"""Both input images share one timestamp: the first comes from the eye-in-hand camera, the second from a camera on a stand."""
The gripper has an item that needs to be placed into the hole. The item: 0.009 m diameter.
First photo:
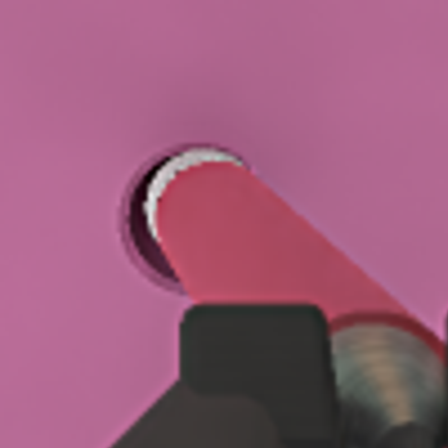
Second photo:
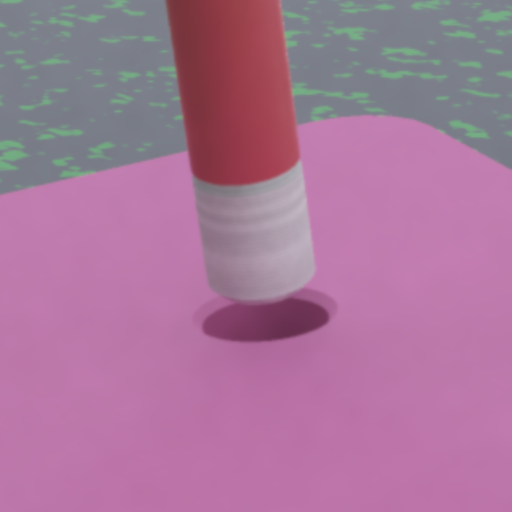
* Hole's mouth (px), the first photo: (196, 219)
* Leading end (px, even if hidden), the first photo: (203, 206)
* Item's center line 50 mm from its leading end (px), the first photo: (264, 280)
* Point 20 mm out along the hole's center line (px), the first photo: (198, 270)
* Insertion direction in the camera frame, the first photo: [0.05, -0.07, 1.00]
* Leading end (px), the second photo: (262, 284)
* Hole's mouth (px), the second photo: (264, 313)
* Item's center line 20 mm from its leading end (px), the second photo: (232, 70)
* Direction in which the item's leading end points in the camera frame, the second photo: [0.21, 0.87, 0.44]
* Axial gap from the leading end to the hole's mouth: 3.4 mm
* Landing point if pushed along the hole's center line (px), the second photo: (265, 321)
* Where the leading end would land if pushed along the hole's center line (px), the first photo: (202, 198)
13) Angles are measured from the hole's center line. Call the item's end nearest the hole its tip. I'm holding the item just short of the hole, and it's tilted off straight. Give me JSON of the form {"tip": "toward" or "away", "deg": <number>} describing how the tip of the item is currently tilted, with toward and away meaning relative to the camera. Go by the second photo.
{"tip": "away", "deg": 6.1}
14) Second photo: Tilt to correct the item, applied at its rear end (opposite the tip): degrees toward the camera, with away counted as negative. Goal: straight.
-6.1°
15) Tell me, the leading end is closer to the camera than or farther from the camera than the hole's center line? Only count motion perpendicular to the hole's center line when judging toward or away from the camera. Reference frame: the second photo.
Closer
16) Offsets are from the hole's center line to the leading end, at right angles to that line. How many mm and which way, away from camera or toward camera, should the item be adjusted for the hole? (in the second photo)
1.8 mm away from the camera.
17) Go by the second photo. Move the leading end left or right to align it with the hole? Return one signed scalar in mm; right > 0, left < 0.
-0.1
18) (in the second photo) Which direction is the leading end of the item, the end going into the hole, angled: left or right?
right
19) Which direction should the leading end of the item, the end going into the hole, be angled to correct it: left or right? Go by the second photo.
left
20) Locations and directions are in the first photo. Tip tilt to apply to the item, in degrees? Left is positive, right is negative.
-3.9°
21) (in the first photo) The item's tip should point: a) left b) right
b
